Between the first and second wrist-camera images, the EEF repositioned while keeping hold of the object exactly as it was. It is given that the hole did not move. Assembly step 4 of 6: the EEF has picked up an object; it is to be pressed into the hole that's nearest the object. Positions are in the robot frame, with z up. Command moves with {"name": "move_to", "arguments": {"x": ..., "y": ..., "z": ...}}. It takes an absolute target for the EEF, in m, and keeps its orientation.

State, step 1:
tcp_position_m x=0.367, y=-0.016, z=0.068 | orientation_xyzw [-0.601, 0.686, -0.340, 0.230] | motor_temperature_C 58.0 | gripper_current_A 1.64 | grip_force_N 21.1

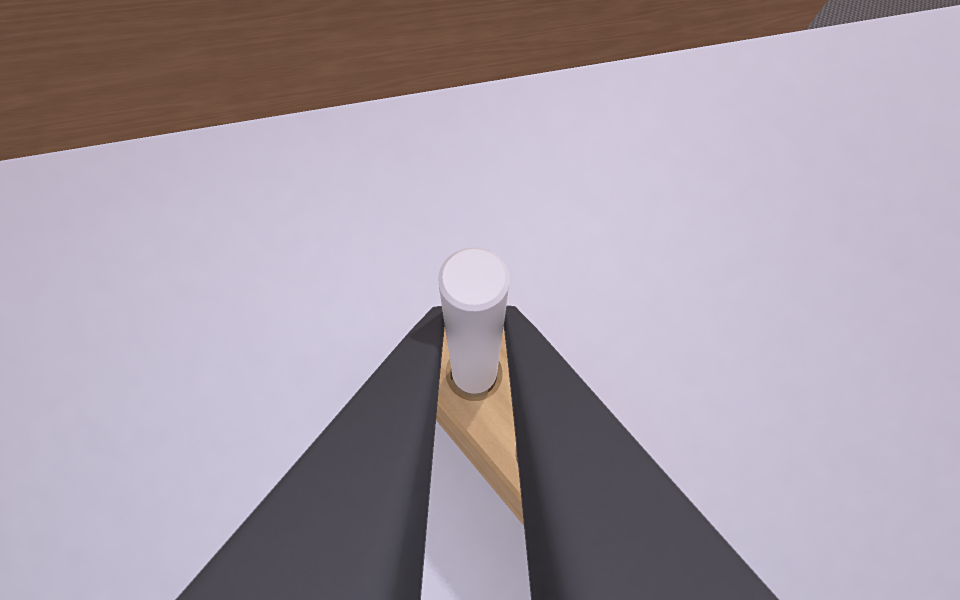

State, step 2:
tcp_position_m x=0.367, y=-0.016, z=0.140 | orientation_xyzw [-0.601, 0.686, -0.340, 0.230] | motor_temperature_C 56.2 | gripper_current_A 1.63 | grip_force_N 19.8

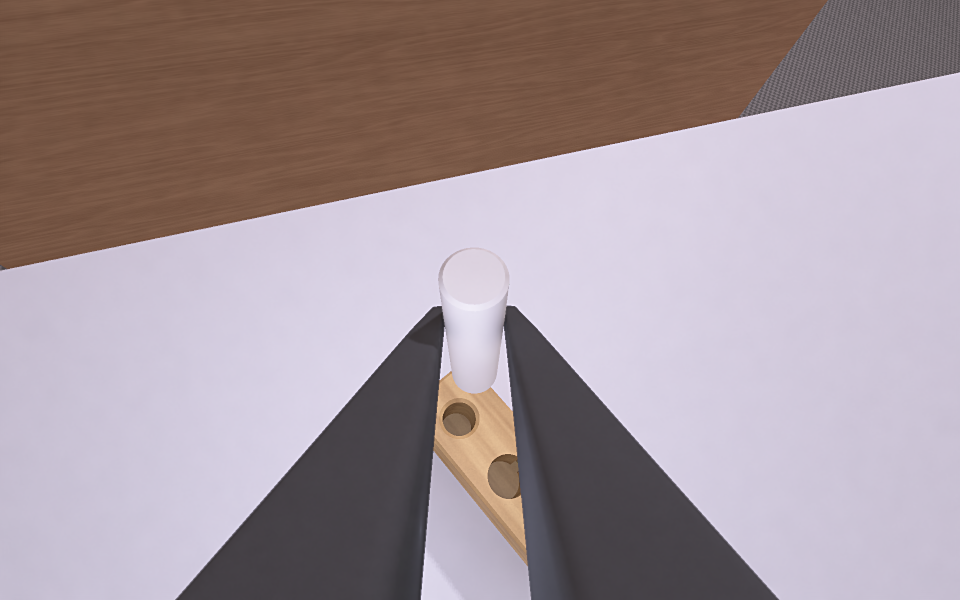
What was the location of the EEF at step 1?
x=0.367, y=-0.016, z=0.068
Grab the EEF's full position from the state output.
x=0.367, y=-0.016, z=0.140
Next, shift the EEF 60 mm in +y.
{"name": "move_to", "arguments": {"x": 0.367, "y": 0.044, "z": 0.140}}
